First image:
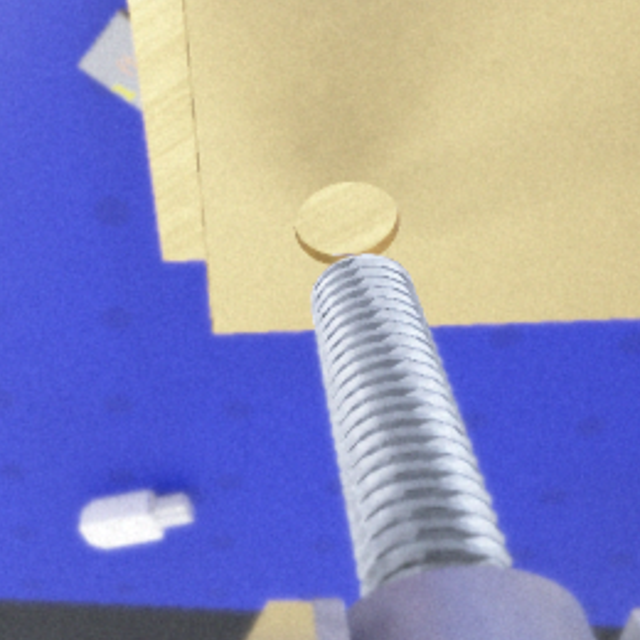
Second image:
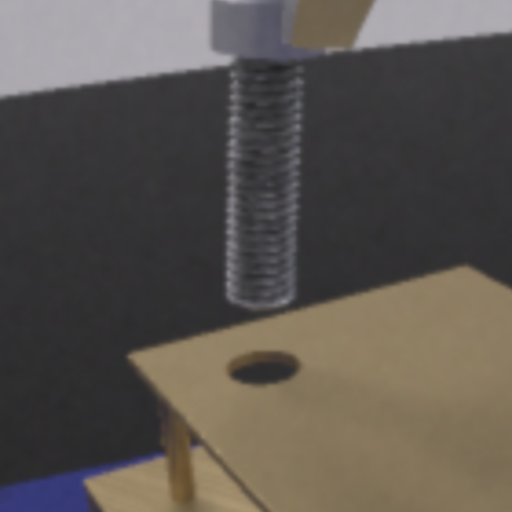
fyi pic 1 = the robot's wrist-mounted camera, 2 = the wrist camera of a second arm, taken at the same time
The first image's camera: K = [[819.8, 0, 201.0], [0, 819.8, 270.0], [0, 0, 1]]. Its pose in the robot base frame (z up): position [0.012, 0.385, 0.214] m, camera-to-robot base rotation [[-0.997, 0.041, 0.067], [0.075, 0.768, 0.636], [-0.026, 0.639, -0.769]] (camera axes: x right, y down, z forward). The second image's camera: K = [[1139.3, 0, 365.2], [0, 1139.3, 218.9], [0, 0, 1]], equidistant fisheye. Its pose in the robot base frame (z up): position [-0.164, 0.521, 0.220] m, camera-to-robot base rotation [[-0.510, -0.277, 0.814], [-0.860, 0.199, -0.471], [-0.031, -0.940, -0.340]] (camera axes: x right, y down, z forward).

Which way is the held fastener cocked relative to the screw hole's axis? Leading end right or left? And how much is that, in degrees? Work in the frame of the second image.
left, 5.1°

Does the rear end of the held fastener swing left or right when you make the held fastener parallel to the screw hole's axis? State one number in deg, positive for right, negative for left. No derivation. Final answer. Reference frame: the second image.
-5.1

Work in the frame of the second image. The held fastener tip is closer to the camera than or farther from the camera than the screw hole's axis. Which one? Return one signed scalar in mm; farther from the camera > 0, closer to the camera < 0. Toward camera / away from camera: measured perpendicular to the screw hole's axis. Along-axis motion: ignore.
0

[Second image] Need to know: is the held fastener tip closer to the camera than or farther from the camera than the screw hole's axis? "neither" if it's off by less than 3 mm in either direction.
neither

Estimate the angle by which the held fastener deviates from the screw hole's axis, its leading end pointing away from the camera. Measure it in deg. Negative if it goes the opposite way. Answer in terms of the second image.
-0.5
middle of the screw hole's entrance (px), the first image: [347, 225]
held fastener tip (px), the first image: [360, 293]
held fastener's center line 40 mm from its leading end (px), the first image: [444, 609]
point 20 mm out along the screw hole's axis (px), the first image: [367, 334]
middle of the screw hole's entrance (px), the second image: [263, 367]
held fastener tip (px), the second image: [260, 296]
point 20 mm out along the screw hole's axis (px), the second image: [255, 261]
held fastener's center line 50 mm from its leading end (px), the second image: [269, 3]
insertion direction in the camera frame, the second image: [0.03, 0.94, 0.34]
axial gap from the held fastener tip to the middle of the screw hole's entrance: 14 mm
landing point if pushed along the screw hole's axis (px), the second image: [265, 366]
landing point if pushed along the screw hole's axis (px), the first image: [347, 223]
